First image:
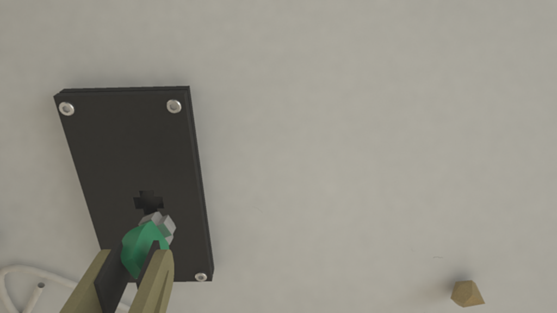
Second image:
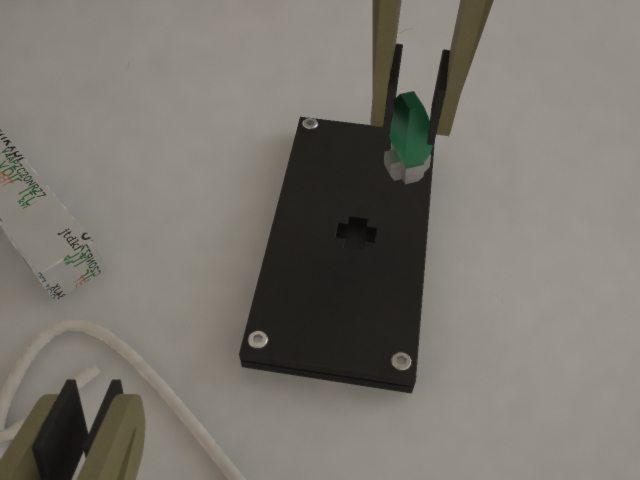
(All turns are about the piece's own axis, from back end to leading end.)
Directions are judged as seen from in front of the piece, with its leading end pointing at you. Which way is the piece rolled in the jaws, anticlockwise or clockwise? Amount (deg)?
27° clockwise
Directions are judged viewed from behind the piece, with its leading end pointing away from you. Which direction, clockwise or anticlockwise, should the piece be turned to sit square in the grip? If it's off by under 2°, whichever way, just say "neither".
Clockwise
